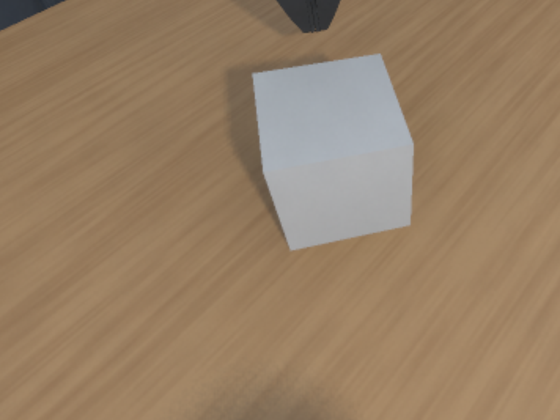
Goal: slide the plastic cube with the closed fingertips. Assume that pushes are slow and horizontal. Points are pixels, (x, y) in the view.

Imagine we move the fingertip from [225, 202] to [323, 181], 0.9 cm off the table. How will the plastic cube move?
It slides along with almost no turn.
